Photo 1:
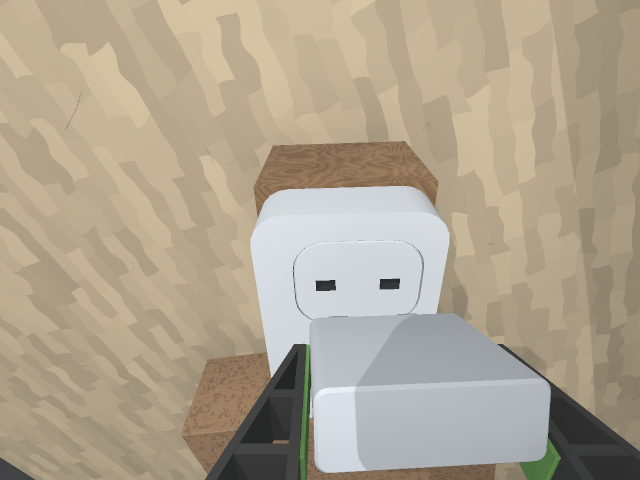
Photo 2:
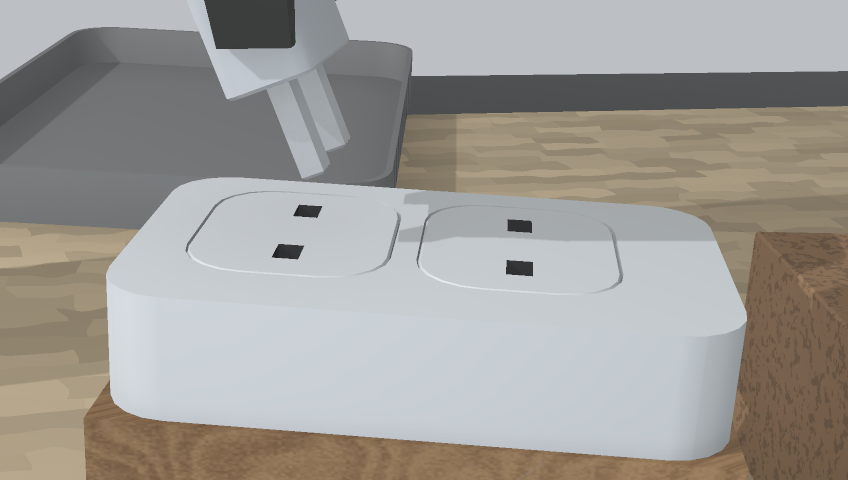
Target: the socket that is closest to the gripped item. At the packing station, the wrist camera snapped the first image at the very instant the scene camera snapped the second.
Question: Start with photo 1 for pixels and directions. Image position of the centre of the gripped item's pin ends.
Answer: [372, 320]

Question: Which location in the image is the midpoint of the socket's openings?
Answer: [357, 284]

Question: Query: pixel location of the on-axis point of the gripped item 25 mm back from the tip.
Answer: [392, 355]

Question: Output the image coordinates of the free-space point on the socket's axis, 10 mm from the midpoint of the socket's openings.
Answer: [360, 304]

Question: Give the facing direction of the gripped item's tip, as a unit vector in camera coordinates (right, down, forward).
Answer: [-0.05, -0.12, 0.99]

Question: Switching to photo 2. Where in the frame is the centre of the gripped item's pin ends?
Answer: [328, 159]

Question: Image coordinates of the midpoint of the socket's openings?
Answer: [298, 230]

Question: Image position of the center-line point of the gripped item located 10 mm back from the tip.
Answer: [308, 107]

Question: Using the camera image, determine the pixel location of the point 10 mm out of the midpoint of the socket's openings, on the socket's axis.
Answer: [299, 177]

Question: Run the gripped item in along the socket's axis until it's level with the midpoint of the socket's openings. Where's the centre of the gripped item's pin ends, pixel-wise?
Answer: [326, 225]

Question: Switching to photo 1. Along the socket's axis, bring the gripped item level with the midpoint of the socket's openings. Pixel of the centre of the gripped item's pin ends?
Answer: [367, 295]

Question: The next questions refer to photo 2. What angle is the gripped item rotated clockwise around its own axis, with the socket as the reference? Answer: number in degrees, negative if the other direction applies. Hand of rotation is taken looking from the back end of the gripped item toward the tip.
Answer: +1

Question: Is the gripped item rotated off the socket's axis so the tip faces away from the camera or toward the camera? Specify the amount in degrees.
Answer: 8 degrees toward

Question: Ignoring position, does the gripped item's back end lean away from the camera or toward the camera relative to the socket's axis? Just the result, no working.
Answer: away

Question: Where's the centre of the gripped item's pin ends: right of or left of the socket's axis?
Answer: right

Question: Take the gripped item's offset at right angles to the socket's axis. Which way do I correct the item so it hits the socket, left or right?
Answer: left

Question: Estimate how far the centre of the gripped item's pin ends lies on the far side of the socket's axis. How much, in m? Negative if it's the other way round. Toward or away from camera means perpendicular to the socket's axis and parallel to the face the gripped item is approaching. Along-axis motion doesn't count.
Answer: +0.0030

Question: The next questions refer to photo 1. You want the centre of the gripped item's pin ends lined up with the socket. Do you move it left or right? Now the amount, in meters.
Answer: 0.0029 m left

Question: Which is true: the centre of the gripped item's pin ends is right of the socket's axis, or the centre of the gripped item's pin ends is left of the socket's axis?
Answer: right
